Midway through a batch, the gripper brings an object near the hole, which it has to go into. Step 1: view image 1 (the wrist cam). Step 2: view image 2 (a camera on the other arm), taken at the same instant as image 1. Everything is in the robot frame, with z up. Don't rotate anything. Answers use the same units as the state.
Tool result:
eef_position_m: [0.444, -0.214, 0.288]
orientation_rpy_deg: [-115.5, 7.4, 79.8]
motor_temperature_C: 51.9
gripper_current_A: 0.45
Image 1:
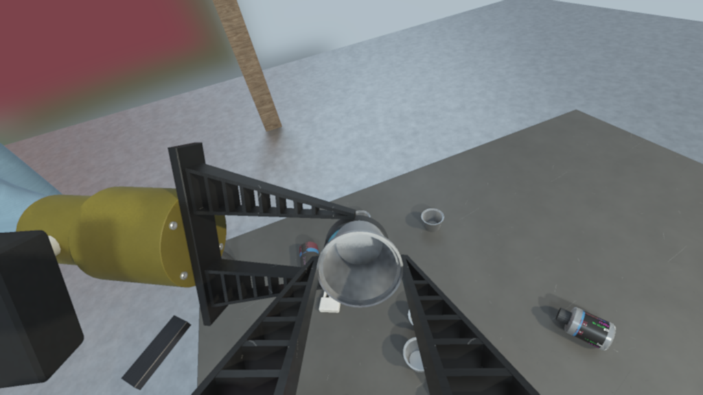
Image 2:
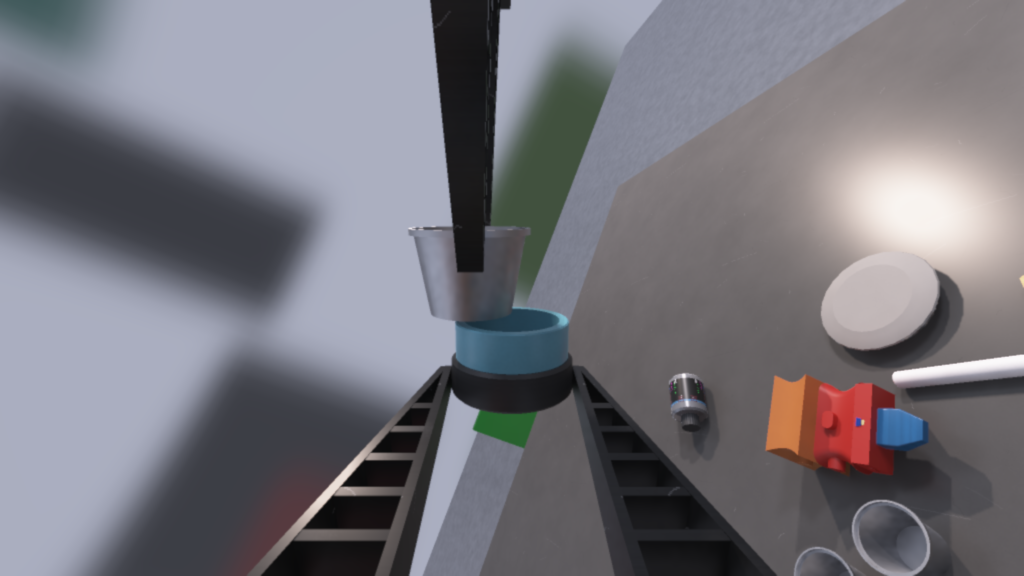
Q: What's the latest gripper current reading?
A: 0.45 A
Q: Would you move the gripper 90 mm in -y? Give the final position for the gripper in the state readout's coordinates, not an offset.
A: [0.444, -0.304, 0.288]
